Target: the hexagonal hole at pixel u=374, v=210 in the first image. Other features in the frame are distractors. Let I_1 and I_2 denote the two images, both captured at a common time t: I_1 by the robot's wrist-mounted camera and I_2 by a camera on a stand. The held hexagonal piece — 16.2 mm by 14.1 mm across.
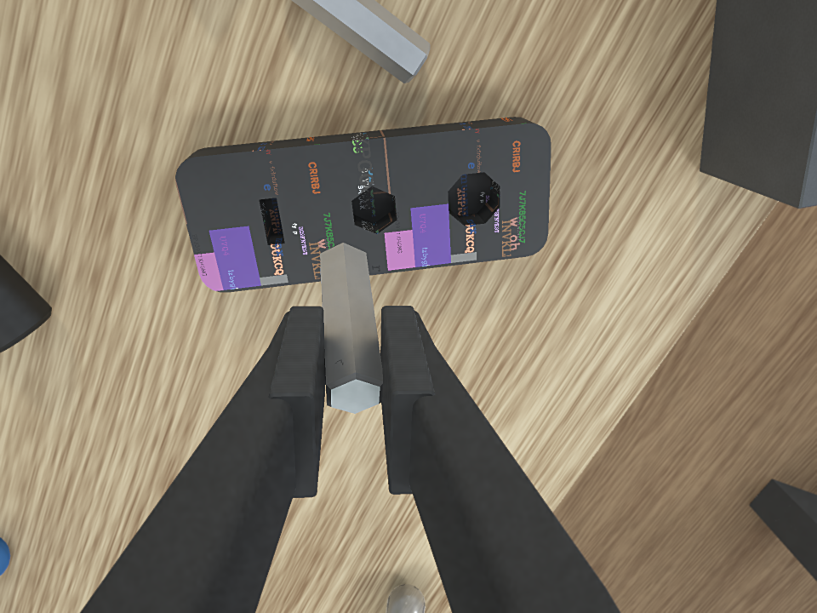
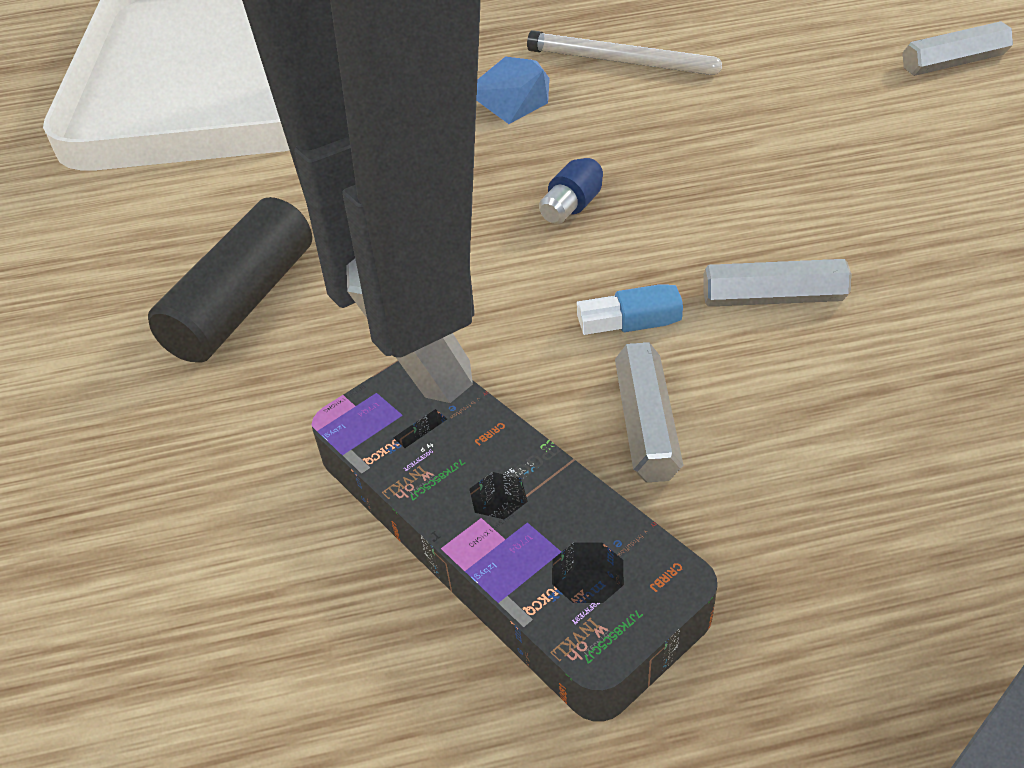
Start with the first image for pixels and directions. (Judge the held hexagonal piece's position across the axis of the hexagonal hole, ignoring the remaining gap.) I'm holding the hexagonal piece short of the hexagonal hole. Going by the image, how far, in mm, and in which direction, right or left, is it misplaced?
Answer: 13 mm, left
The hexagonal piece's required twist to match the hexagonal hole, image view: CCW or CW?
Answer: CCW
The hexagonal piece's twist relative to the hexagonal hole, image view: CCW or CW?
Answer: CW
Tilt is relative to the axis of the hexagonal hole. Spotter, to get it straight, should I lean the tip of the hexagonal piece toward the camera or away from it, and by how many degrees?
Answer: Away from the camera, 18°
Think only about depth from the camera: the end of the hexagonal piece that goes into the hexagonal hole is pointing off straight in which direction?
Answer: Toward the camera
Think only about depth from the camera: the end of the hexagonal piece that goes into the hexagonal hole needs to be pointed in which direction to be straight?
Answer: Away from the camera
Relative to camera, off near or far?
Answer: Far
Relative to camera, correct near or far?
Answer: Near
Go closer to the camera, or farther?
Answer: Closer.
